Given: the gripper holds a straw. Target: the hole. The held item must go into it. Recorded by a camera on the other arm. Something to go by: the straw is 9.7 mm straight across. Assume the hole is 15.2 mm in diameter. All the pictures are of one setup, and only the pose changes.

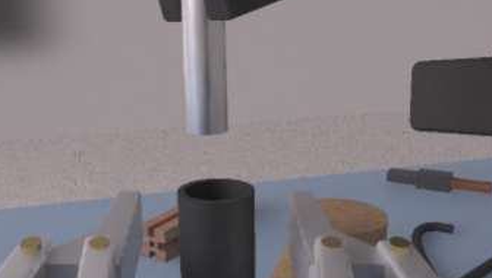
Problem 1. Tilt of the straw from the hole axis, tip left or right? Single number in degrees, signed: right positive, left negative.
0
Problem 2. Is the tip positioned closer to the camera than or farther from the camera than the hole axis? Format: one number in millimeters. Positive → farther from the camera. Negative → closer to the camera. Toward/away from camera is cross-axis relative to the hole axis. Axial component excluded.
-1.2
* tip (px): [207, 130]

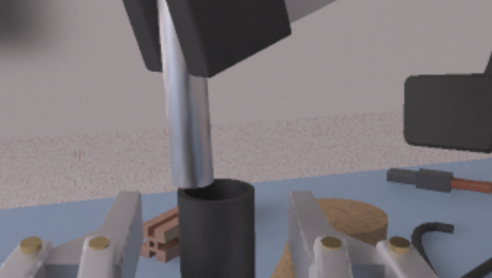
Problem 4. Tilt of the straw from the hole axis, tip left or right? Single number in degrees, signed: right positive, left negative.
2
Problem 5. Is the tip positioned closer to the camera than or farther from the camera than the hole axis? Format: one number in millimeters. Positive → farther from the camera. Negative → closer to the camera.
-3.9
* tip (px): [193, 181]

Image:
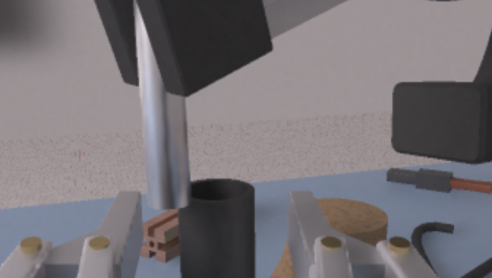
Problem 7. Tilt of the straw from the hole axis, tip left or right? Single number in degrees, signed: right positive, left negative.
1
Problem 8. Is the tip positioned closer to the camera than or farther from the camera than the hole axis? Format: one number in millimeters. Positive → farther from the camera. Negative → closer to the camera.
-8.8
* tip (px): [169, 202]

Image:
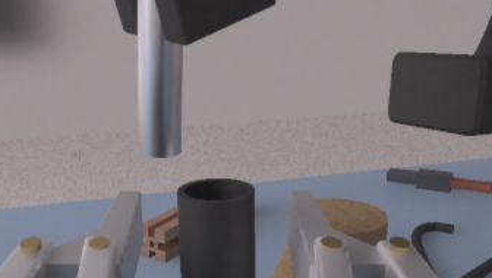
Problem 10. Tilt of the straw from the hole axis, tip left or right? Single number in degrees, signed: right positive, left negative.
-3
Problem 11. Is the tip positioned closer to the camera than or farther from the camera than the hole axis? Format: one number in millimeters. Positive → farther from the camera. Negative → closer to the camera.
-4.6
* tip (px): [159, 150]

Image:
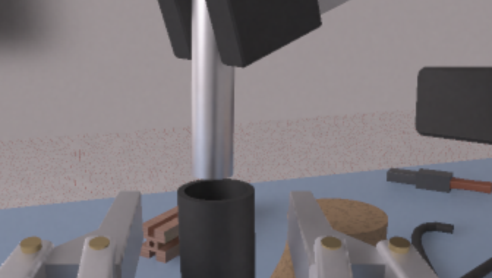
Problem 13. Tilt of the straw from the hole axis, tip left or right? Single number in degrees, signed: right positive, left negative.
-2
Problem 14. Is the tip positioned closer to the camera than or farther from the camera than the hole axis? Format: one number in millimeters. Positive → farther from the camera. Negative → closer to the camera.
-4.3
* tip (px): [212, 174]
